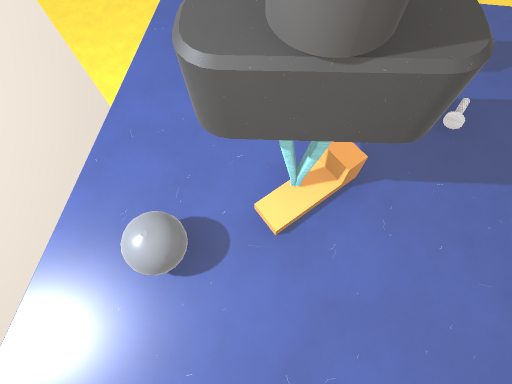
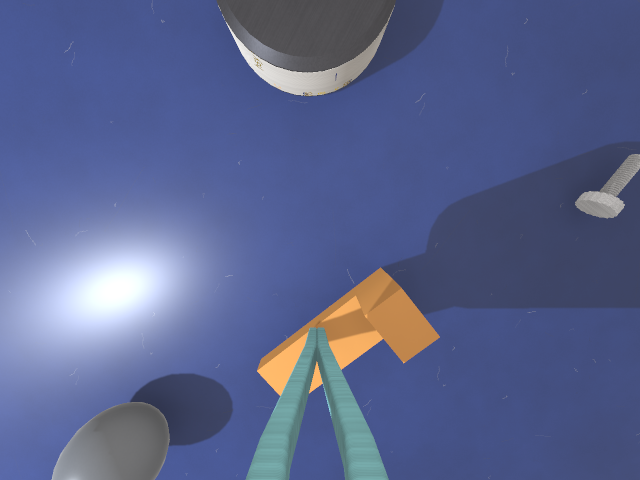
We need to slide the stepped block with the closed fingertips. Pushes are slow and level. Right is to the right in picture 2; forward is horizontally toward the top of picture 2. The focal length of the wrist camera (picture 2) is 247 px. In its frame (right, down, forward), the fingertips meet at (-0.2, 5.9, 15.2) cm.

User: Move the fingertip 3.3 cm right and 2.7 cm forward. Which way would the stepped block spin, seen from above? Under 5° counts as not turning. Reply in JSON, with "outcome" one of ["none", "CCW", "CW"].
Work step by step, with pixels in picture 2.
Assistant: The push goes from (316, 336) to (372, 293).
In picture 2, it goes mostly right.
The center of mass is at (353, 330).
The push's line passes above the center of mass.
Pushing right, above the center of mass, turns it clockwise.
Answer: {"outcome": "CW"}
